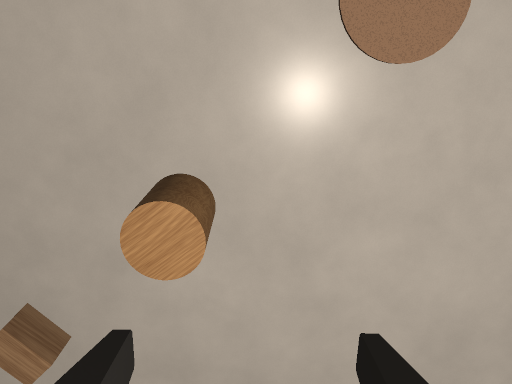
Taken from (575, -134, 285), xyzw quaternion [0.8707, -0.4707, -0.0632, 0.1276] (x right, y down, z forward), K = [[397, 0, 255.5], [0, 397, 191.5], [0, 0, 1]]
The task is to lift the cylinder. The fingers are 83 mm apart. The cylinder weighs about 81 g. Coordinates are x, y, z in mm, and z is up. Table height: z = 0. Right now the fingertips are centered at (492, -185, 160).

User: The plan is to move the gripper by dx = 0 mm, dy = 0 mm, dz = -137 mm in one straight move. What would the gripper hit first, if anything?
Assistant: The cylinder
